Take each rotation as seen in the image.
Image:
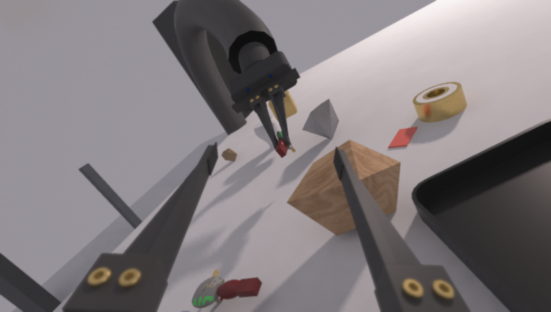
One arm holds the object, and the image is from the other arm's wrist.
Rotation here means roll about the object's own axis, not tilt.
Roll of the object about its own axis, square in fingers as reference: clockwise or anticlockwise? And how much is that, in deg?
10.6° anticlockwise
